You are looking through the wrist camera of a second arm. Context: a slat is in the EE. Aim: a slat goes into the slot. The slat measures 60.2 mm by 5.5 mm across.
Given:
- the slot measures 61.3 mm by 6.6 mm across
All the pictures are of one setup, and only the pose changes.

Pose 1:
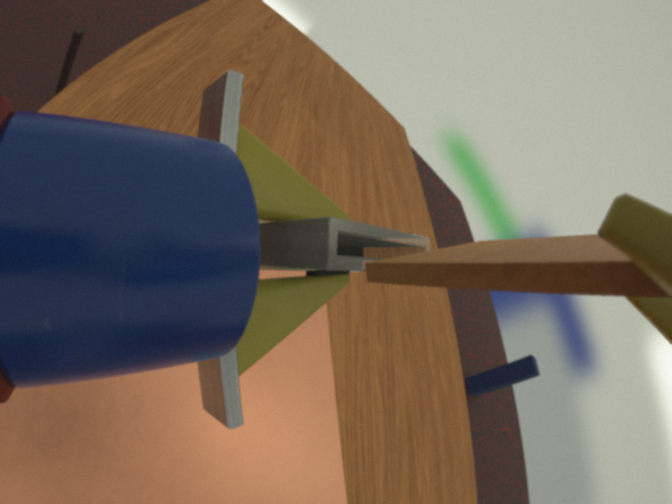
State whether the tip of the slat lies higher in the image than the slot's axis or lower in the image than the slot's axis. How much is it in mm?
2.6 mm lower
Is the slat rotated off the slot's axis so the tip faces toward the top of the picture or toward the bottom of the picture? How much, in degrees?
1° down
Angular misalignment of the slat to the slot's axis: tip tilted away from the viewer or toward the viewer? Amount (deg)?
18° away
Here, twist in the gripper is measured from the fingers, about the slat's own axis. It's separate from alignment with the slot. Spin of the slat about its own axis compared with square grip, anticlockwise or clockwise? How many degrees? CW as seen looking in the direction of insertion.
10° anticlockwise
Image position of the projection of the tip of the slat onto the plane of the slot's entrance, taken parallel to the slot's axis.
[391, 257]

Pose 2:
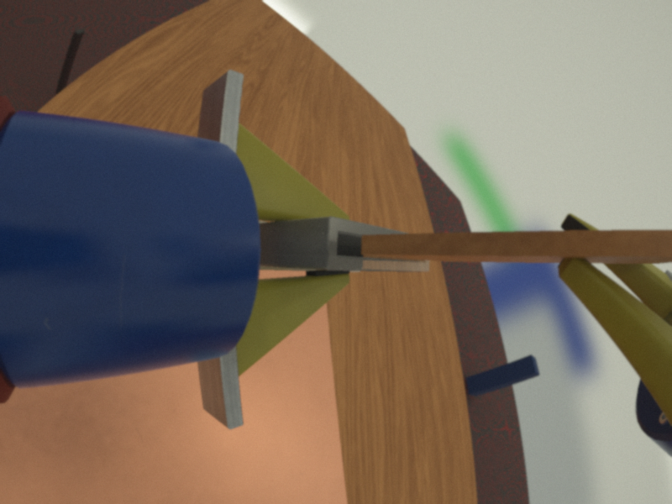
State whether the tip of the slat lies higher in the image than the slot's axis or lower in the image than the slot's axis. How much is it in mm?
0.2 mm lower
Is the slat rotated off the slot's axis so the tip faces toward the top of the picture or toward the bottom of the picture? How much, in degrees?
0°
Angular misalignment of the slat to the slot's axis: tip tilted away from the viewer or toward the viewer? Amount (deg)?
0°
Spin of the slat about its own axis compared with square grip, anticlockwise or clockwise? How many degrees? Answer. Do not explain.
19° clockwise
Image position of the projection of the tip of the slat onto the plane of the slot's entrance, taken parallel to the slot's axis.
[391, 250]

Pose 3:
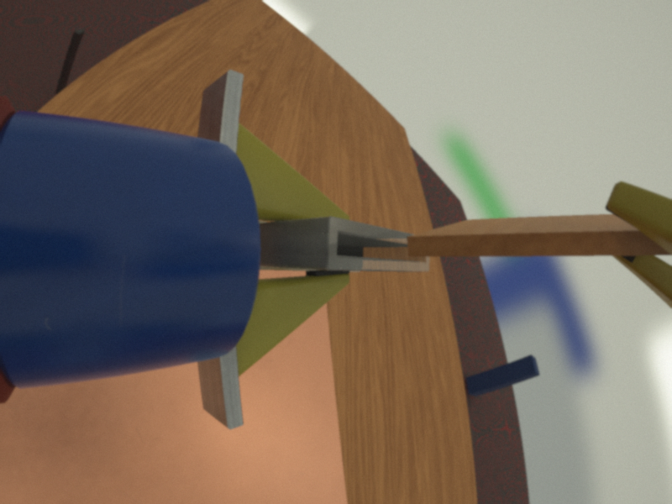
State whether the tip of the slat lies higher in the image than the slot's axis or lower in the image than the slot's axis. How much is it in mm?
5.7 mm higher
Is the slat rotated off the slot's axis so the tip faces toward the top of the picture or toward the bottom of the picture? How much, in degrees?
1° down
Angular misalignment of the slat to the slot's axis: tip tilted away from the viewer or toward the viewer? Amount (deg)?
1° toward
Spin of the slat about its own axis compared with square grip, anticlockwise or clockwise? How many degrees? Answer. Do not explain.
13° anticlockwise
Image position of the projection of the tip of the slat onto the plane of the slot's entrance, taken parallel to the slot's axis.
[397, 235]

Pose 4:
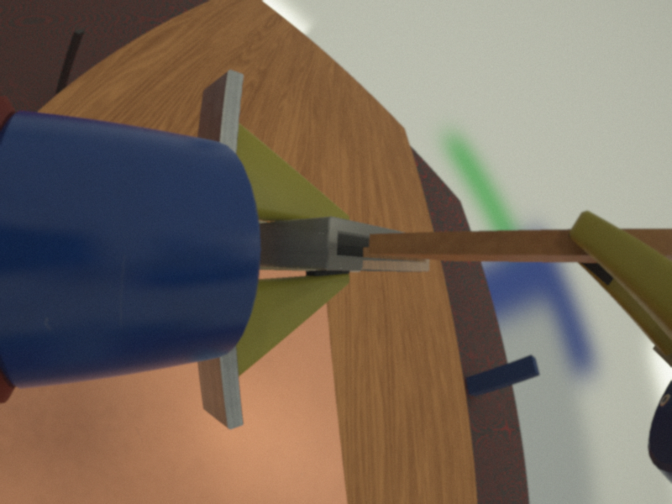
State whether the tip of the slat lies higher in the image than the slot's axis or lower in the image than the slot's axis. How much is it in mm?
0.0 mm
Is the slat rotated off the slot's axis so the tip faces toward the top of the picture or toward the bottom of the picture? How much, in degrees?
0°
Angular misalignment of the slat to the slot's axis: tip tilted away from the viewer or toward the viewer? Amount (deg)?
0°
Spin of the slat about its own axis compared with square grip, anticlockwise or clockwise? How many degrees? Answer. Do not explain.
0°
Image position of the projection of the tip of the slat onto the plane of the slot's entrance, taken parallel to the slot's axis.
[391, 250]
